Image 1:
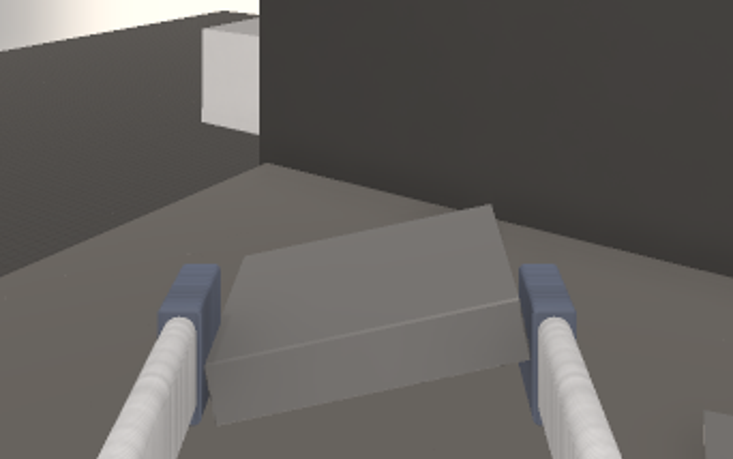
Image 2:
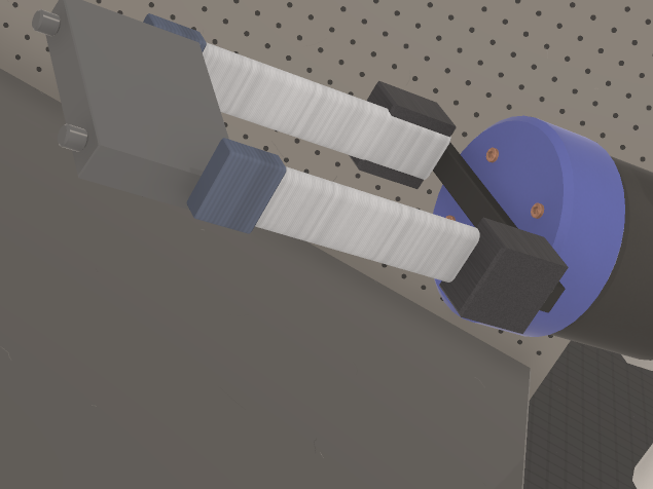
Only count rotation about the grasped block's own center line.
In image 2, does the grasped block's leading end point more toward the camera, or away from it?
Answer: Toward

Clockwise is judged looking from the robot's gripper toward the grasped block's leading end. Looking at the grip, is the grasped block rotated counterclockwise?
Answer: Yes
